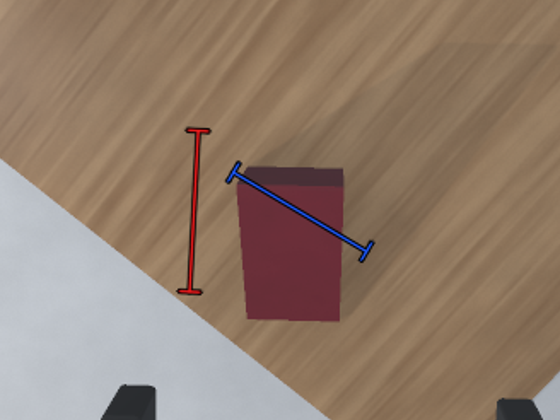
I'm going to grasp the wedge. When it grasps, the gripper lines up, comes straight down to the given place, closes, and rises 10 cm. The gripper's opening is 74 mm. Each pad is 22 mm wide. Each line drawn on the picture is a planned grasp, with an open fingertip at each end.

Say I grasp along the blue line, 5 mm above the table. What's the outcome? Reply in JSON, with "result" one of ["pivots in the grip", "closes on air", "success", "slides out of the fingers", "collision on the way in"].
{"result": "success"}
